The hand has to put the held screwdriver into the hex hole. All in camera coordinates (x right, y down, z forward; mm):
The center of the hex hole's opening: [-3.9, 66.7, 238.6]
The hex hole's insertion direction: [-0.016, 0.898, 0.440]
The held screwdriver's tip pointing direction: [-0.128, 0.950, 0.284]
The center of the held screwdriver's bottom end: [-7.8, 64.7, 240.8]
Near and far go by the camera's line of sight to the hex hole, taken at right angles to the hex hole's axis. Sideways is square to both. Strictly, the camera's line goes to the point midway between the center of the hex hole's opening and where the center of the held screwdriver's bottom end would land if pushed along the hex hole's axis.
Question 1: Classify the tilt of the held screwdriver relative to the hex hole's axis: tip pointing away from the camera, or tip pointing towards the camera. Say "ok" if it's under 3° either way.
towards
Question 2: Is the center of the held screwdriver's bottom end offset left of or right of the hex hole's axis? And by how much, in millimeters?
3.9 mm left
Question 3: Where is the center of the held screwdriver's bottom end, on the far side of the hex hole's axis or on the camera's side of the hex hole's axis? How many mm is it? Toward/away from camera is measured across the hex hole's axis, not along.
2.9 mm to the far side
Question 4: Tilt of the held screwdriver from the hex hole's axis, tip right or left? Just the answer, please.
left
